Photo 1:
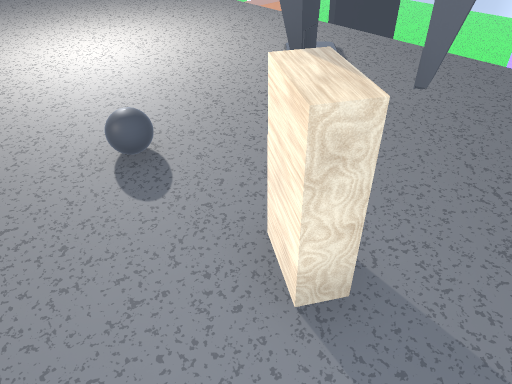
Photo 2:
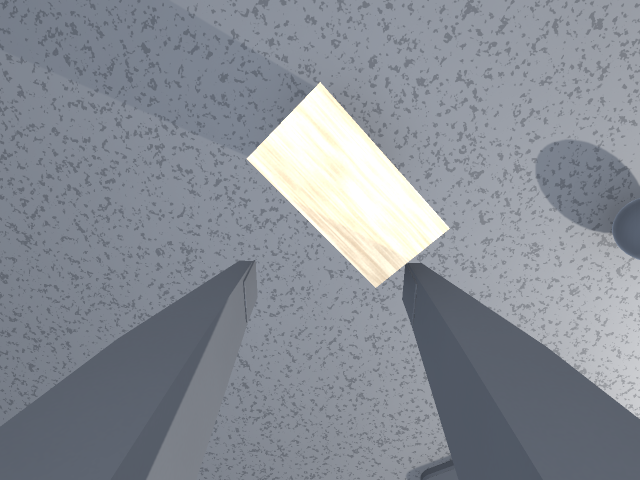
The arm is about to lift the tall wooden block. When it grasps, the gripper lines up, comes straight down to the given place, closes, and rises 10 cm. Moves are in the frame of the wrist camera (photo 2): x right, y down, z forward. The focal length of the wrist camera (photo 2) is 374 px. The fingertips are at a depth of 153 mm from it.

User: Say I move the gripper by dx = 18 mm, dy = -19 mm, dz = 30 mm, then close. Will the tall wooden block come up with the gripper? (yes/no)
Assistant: no
